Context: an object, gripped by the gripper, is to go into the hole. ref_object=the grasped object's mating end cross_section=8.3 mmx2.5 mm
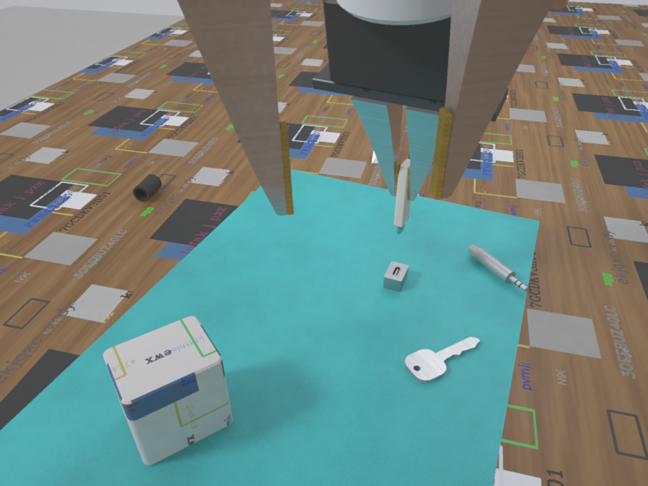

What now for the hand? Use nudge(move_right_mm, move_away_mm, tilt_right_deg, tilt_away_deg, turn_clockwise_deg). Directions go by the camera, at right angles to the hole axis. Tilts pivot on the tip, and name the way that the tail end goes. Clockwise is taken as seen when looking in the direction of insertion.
nudge(0.1, -0.1, 0, 0, -5)

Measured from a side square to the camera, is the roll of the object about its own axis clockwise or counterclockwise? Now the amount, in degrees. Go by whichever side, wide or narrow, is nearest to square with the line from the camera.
Unclear from this view: somewhere between 32° clockwise and 2° clockwise. I'd look again from closer, or from another side.

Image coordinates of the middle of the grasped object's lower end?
x=400, y=231

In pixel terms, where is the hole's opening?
x=396, y=271

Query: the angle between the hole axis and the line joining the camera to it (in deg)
51

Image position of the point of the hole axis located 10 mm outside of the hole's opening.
x=397, y=258

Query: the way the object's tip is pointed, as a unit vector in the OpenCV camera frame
[0.00, 0.81, 0.59]

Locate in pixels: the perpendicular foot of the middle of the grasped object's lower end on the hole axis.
x=400, y=231

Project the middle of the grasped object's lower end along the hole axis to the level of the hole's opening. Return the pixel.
x=396, y=270

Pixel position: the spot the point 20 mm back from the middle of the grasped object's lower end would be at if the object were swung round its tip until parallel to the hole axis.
x=403, y=203
